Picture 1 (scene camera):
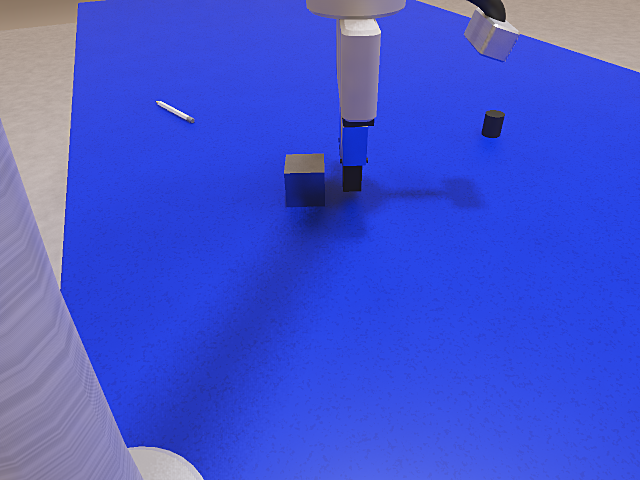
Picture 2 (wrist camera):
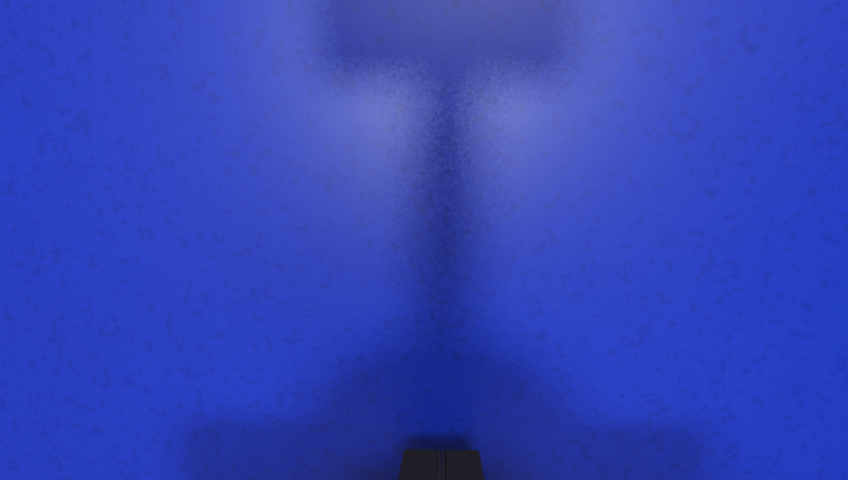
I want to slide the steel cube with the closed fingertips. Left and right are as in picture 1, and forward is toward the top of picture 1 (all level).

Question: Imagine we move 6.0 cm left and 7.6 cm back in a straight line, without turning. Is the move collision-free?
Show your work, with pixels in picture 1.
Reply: Path of the gripper's tip: [351, 186] to [285, 235]
Height above the table: 1.0 cm to 1.0 cm
After 2.5 cm, a finger hits the steel cube at [324, 164].
Answer: No
